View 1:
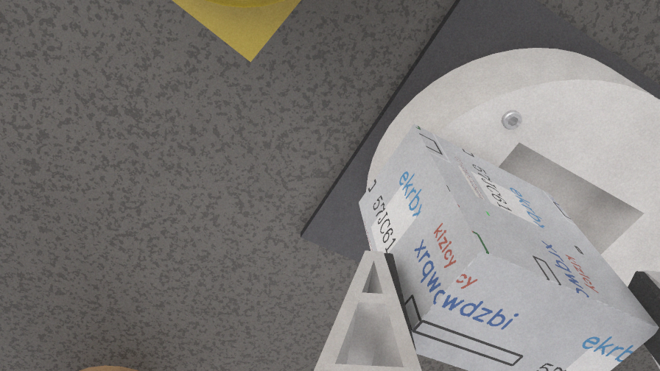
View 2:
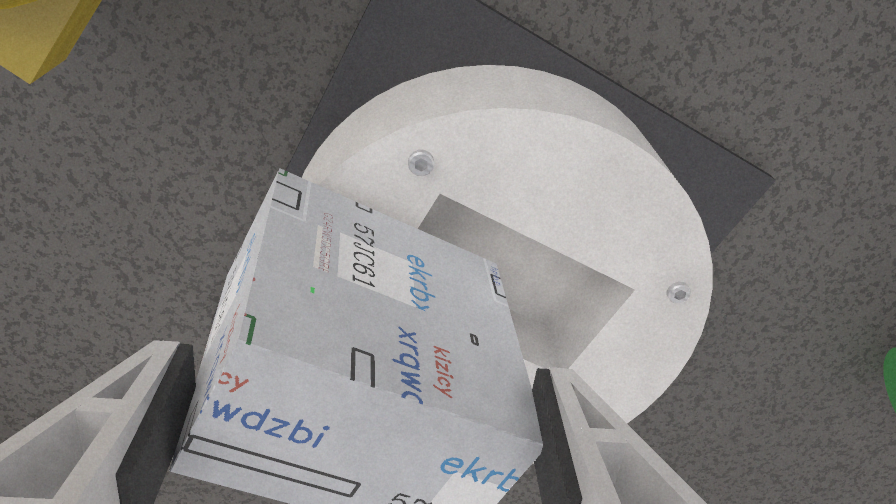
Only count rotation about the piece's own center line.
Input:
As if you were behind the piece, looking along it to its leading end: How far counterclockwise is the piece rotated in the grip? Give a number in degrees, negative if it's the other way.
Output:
-23
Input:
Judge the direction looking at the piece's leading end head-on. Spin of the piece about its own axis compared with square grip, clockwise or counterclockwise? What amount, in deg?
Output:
counterclockwise, 23°
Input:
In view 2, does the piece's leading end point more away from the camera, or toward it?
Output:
away
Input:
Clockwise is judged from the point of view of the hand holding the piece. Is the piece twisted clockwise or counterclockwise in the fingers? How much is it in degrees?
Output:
clockwise, 23°
